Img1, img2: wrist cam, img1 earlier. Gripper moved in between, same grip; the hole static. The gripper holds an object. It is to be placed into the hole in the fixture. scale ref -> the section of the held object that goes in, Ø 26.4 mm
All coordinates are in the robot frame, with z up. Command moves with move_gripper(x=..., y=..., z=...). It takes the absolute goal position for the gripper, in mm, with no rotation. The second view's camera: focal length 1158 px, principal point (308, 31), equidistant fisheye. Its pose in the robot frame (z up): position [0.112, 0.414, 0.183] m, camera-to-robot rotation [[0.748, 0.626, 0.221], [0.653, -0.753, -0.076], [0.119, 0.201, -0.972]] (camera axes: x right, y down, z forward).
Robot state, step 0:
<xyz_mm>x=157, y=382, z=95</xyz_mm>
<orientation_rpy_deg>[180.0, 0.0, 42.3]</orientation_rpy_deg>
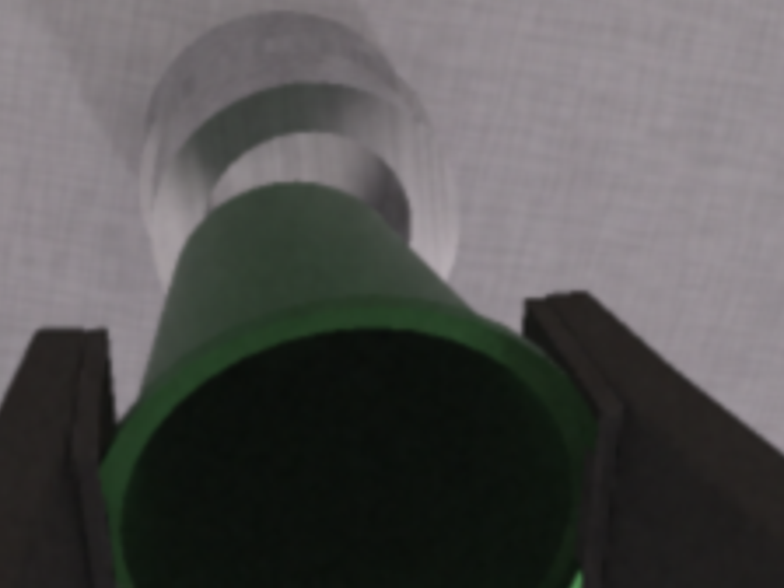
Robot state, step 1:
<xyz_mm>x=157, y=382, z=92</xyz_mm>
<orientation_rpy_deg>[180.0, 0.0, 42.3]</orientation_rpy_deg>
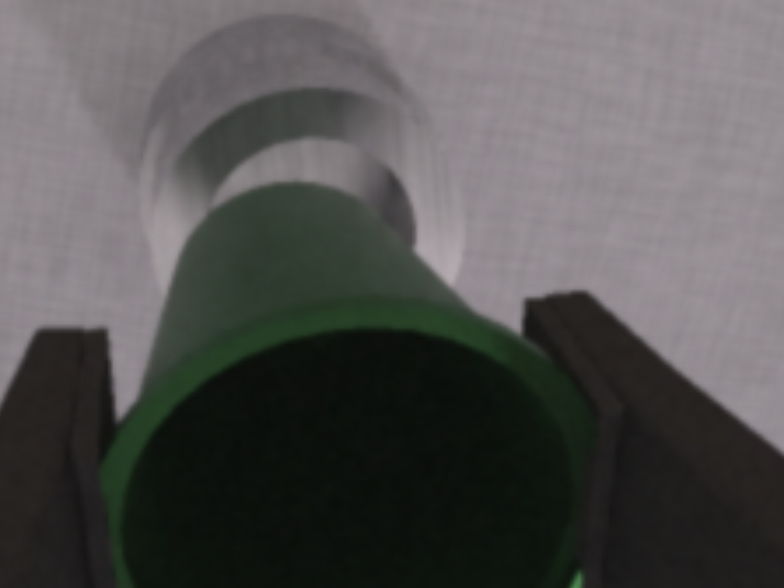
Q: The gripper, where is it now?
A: x=157, y=382, z=92

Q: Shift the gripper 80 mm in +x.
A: move_gripper(x=237, y=382, z=92)
